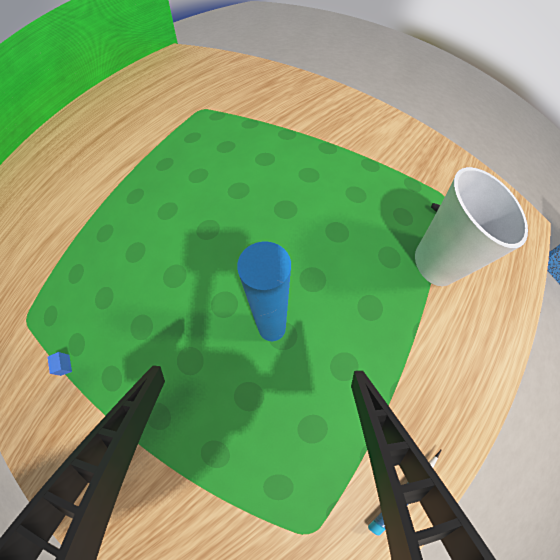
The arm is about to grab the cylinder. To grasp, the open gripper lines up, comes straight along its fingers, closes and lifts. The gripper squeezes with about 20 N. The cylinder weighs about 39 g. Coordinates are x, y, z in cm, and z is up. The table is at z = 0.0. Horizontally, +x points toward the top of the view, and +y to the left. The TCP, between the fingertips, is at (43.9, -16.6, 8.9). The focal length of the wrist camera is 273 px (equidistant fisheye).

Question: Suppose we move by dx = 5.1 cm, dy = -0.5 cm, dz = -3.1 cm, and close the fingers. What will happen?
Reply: It's held firmly, and lifts cleanly.

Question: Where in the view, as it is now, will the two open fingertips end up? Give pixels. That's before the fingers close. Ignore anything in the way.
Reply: (198, 296) and (342, 297)
